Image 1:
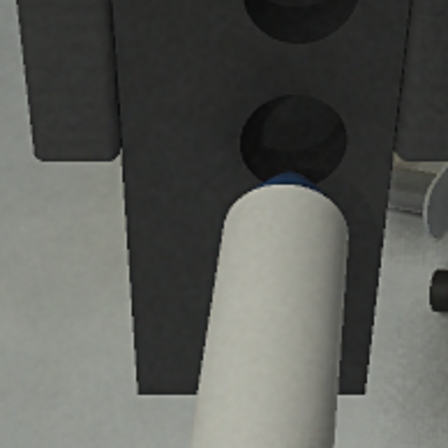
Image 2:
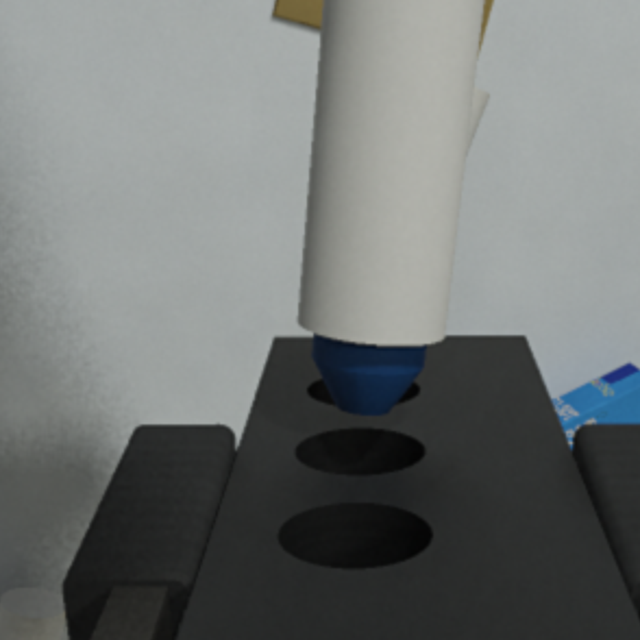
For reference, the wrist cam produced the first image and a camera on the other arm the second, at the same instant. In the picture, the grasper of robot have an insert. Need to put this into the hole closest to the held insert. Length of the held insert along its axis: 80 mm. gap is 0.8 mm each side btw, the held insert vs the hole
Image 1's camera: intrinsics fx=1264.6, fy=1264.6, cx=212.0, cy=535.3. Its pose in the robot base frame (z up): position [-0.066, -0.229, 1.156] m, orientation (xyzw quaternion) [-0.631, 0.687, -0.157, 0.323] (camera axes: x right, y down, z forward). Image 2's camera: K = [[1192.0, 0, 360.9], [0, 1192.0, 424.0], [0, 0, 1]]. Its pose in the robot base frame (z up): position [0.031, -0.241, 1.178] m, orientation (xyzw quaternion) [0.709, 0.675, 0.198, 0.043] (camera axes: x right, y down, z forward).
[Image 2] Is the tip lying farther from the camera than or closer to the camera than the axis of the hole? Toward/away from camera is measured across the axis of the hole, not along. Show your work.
Image 2: tip at [363, 408], hole at [360, 450]
Image 1: tip at [290, 190], hole at [293, 143]
Let g be the gap along the axis, d the offset away from image 2's camera, and s the offset to the right in image 2
s ≈ 0.4 mm
In image 2 it looks 4.5 mm out along the axis: 0.93 g + 0.36 d = 4.5
In image 1 it looks 5.7 mm out along the axis: 0.54 g + 0.84 d - 0.06 s = 5.7
Solving: g = 2.9 mm, d = 4.9 mm
=> Farther
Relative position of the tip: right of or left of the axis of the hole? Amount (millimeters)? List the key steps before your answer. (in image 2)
Tip at [363, 408], hole at [360, 450]
Gap along the axis ≈ 2.9 mm
Pushed straight in, it lands at [363, 433]
Its miss has a component of 3.4 px right
Scale that way ≈ 9.48 px/mm
Offset = 3.4 / 9.48 = 0.4 mm
=> 0.4 mm right
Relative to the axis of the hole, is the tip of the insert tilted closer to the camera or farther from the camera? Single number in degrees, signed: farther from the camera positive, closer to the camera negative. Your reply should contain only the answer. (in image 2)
-3
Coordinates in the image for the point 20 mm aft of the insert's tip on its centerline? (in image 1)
[278, 297]
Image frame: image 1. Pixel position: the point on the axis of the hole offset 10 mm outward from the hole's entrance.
[296, 189]
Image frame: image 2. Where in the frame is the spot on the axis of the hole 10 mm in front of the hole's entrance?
[359, 357]
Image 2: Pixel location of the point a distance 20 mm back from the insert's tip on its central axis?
[381, 220]
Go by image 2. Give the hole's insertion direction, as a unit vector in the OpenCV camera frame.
[0.01, 0.94, 0.34]
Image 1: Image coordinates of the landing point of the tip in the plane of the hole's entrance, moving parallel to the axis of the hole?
[289, 177]
